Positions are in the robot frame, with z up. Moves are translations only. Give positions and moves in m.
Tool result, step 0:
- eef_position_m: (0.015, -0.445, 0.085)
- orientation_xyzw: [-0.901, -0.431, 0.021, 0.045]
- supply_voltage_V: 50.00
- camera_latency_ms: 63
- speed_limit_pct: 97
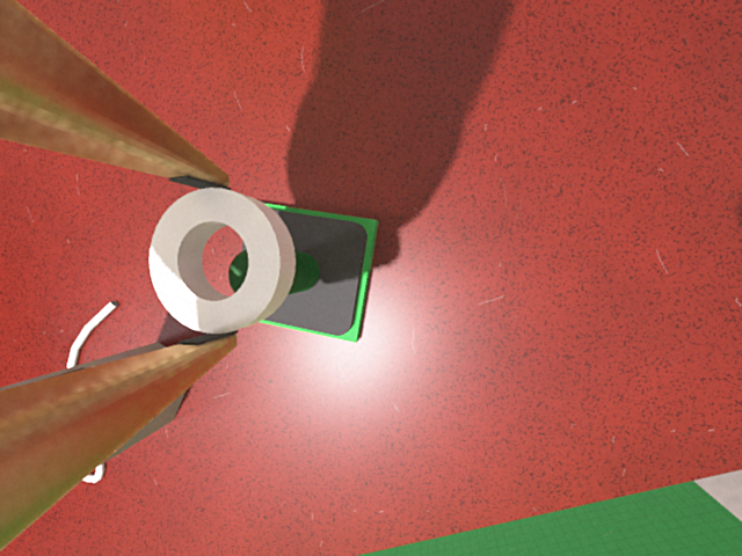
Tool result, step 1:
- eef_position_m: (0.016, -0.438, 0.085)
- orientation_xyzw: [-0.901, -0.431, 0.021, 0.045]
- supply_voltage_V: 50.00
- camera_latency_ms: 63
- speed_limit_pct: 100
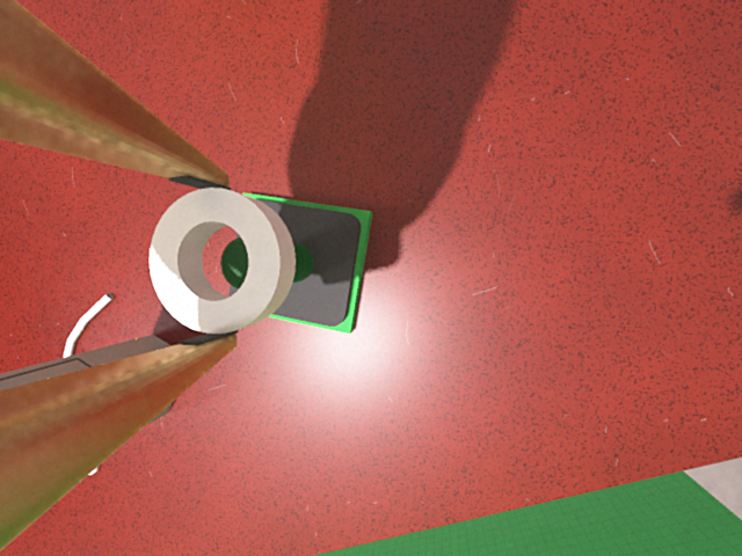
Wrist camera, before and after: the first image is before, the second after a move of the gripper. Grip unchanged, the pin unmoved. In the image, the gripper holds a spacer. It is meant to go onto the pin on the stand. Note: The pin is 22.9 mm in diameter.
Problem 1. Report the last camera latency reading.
63 ms
